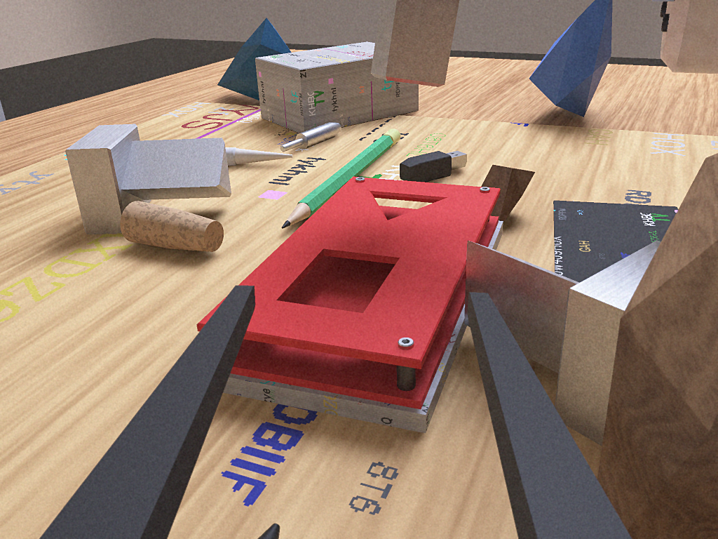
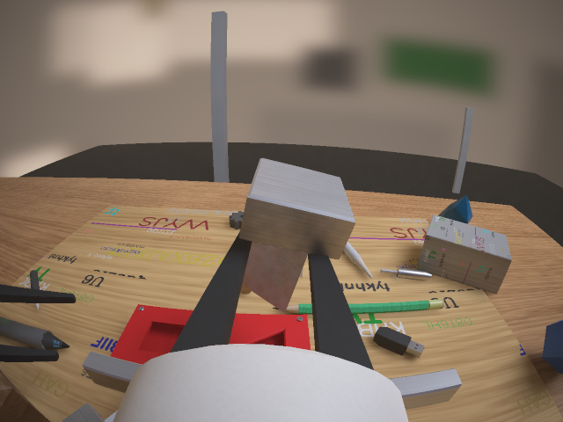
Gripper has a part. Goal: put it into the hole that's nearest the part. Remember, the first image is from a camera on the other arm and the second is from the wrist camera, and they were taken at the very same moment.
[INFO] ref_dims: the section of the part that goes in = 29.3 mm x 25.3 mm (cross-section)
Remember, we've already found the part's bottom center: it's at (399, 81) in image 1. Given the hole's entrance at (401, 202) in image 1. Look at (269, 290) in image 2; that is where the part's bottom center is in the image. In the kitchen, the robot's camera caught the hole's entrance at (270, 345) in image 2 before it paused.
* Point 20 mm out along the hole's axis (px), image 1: (400, 153)
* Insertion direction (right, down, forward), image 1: [0.04, 0.89, 0.45]
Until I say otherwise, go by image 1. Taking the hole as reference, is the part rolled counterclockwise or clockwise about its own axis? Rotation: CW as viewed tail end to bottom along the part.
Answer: Clockwise
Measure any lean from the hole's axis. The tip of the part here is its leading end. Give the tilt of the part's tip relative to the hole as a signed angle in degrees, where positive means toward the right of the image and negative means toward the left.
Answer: -10°
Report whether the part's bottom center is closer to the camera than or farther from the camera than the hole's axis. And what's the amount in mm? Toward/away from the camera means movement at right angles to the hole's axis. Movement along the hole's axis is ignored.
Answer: 0 mm
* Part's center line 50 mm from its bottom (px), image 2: (294, 210)
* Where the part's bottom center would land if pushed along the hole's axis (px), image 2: (270, 346)
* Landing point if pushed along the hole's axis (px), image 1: (401, 202)
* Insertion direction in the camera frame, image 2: [-0.02, 0.92, 0.40]
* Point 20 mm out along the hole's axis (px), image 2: (270, 324)
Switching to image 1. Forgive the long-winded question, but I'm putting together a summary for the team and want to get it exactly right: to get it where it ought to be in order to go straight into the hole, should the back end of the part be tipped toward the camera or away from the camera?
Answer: Toward
